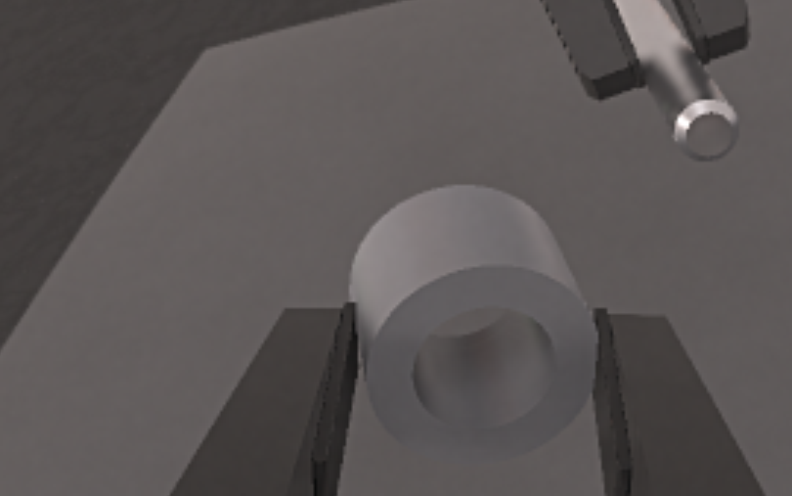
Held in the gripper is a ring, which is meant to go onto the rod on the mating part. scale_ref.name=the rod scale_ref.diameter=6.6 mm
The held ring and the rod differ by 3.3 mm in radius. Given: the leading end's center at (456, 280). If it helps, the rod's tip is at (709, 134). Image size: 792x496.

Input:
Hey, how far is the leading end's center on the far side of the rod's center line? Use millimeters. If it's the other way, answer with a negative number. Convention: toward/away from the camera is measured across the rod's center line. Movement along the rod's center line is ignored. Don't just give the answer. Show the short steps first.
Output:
Leading end at (456, 280), rod at (709, 134)
Gap along the axis ≈ 1.5 mm
Pushed straight on, it lands at (455, 273)
Its miss has a component of 62.1 px farther from the camera
Scale that way ≈ 9.17 px/mm
Offset = 62.1 / 9.17 = 6.8 mm
So: 6.8
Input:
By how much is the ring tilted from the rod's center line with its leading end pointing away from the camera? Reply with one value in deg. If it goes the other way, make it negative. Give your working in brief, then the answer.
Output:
Leading end at (456, 280)
10 mm back along its center line: (473, 333)
If it were straight, that would be at (460, 329)
The difference has a component of 7.5 px farther from the camera
At about 9.4 px/mm, that's 7.5 / 9.4 = 0.8 mm
Its back end leans asin(0.8 / 10) = 5° that way, so its leading end points closer to the camera
So: -5
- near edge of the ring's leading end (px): (423, 191)
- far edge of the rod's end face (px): (714, 155)
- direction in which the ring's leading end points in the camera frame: [-0.14, -0.59, 0.80]
